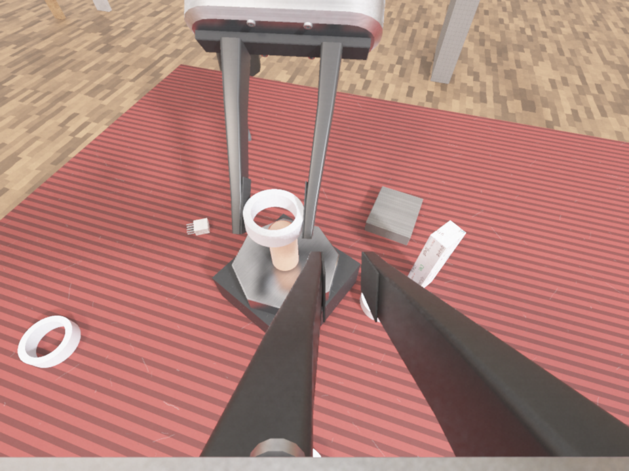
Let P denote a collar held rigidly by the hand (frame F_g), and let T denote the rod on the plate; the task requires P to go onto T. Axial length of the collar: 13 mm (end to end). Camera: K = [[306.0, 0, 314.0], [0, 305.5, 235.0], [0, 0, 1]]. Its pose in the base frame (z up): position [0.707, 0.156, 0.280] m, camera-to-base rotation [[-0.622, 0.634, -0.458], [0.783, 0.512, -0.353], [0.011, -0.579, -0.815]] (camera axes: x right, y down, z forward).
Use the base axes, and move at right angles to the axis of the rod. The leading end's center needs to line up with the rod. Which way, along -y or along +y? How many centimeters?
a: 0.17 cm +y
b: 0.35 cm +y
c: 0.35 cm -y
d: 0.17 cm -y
b

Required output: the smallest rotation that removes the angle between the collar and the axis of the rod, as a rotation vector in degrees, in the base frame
[3, 2, 0]

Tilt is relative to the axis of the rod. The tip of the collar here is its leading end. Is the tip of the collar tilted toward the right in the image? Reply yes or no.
no

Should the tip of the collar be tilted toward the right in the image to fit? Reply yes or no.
yes

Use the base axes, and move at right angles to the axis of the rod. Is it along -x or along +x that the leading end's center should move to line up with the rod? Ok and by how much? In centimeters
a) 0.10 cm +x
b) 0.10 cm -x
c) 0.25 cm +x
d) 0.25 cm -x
d

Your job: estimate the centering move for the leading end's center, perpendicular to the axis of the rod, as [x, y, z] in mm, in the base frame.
[-2.5, 3.5, 0.0]

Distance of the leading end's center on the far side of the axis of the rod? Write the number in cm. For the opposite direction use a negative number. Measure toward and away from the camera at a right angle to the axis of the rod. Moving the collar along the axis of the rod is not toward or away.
0.10

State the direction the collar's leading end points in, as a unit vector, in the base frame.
[0.03, -0.05, -1.00]

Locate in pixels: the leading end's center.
(274, 223)

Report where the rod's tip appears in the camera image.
(281, 230)

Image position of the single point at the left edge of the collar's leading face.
(245, 226)

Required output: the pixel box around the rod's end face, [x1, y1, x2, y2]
[269, 220, 293, 240]

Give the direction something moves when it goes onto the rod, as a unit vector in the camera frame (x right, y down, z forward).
[-0.01, 0.58, 0.82]

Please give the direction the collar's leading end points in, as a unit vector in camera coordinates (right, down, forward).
[-0.07, 0.57, 0.82]

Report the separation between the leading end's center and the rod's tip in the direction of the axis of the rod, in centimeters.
0.82 cm

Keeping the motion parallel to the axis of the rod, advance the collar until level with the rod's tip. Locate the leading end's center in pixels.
(275, 230)

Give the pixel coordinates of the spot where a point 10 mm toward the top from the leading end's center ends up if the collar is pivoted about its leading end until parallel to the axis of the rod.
(273, 214)
